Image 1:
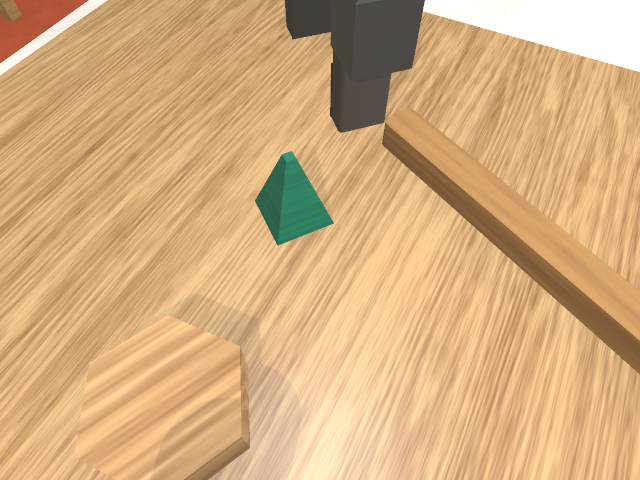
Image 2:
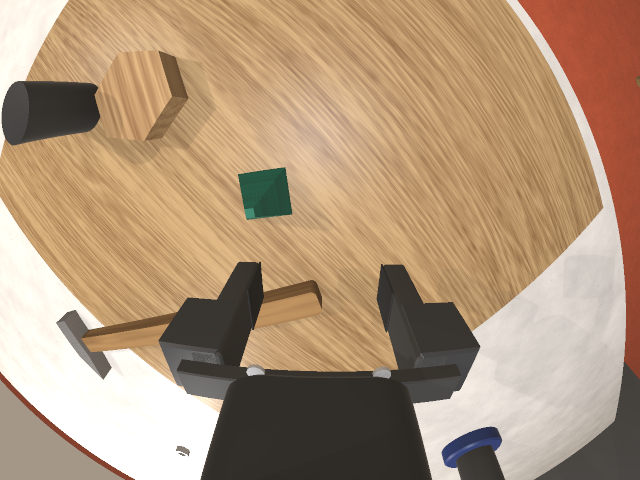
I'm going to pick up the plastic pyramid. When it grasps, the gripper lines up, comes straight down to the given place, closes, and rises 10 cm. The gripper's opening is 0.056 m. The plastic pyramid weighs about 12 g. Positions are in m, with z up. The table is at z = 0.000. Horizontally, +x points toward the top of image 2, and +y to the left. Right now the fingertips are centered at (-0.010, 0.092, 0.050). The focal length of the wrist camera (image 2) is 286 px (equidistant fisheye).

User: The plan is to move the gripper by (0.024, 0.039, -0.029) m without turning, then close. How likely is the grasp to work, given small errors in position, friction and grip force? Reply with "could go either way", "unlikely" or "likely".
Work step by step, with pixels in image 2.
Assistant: Open fingertips: (203, 214) and (300, 214)
Their height above the table: 0.020 m
Way in: clear.
The fingers overlap it by 0.018 m from their tips.
Width at the pads: 0.016 m
Once gripped, the pads press on it about 20° from head-on.
Weight: about 12 g
Center of mass: (261, 198), 0.002 m horizontally from the middle of where it's gripped
The pads can hold that.
Answer: likely

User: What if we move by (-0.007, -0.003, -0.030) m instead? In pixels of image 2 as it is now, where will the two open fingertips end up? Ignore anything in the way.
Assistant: (277, 264) and (373, 265)
